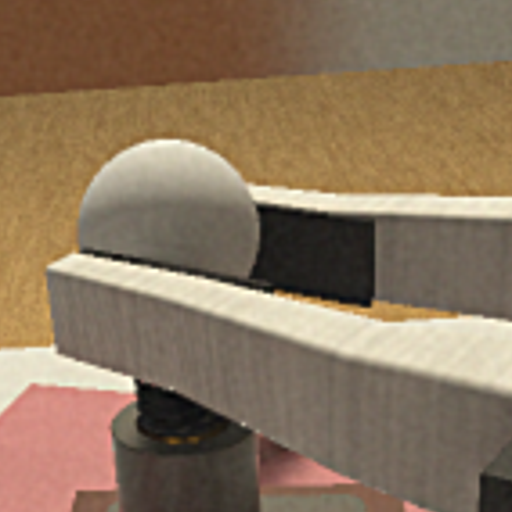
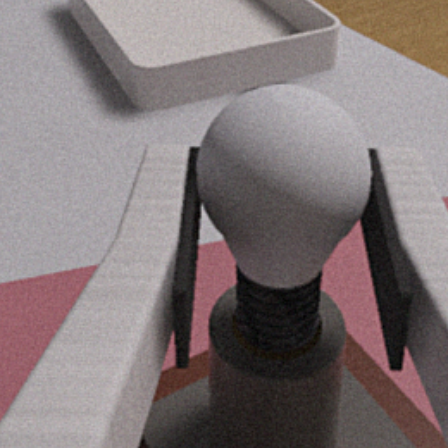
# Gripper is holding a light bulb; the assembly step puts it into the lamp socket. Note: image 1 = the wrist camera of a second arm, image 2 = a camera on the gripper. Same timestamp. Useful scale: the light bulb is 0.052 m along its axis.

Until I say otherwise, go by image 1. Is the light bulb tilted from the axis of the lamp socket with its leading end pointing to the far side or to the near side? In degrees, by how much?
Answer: 0°
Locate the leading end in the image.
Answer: [181, 418]
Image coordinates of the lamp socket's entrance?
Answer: [183, 420]
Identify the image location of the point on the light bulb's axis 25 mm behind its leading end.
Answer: [172, 294]
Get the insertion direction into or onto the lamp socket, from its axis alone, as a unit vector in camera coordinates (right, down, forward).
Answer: [0.06, 0.86, 0.50]
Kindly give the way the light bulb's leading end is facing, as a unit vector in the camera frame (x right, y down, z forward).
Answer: [0.06, 0.87, 0.50]
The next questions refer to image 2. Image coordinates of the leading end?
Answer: [277, 320]
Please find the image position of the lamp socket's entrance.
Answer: [276, 323]
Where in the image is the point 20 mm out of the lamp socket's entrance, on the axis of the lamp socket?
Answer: [279, 244]
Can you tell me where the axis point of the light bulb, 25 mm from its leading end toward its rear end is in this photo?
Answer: [281, 221]
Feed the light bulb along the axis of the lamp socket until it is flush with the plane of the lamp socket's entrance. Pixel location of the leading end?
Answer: [277, 321]
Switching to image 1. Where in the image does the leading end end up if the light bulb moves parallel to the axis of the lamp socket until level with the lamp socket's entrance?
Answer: [181, 419]
